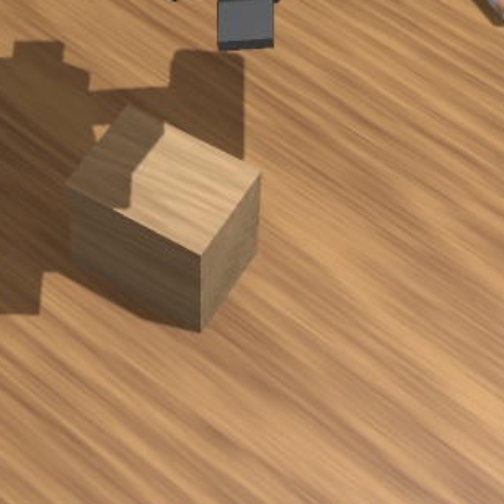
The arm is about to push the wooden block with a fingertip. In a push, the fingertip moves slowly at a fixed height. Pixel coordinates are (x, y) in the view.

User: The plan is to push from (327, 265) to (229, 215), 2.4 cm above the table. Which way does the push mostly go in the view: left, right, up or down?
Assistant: left

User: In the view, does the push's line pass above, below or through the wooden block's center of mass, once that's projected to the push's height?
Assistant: Above it

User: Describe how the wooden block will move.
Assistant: It slides, and turns counterclockwise by about 30° (seen from above).
